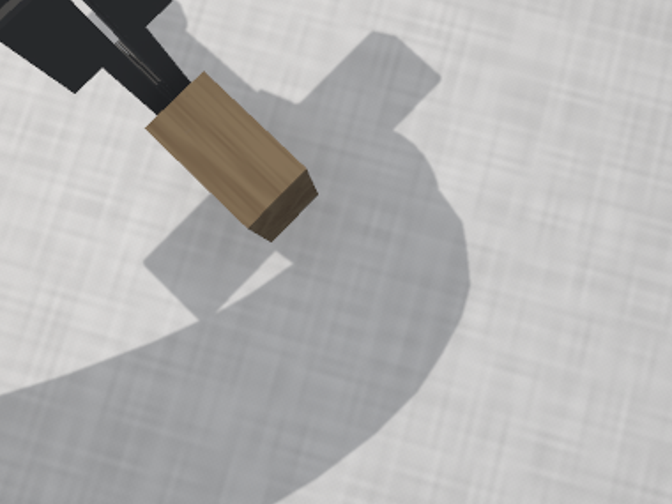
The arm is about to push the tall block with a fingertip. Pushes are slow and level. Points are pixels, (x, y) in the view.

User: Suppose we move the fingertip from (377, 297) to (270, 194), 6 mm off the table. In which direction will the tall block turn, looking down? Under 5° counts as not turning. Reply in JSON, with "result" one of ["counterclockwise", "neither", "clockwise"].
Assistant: {"result": "neither"}
